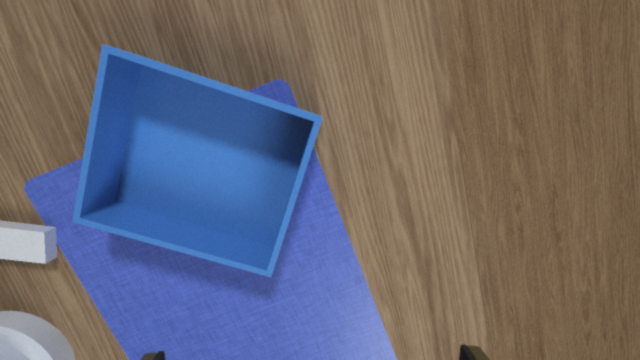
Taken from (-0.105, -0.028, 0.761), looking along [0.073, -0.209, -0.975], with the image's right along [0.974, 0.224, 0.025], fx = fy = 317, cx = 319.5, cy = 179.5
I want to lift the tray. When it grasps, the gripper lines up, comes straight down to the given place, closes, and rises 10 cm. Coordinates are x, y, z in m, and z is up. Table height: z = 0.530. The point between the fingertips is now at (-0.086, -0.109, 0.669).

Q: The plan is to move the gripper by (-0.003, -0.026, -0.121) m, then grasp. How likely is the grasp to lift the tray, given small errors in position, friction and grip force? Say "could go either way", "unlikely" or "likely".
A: unlikely
